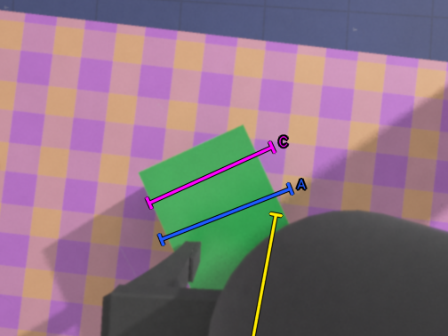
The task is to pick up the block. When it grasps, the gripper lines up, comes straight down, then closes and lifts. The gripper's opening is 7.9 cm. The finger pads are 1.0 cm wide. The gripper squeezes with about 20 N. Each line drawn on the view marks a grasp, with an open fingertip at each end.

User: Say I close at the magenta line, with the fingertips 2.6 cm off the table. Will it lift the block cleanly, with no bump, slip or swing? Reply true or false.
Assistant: true
